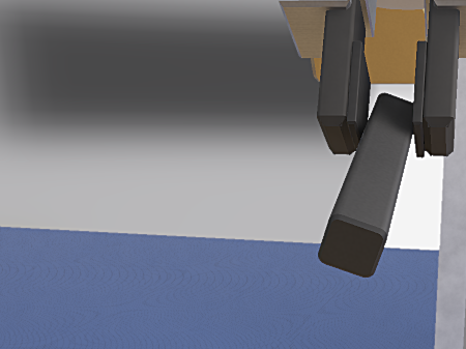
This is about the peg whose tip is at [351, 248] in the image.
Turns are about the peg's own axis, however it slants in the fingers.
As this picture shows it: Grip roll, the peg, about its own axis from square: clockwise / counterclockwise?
Clockwise
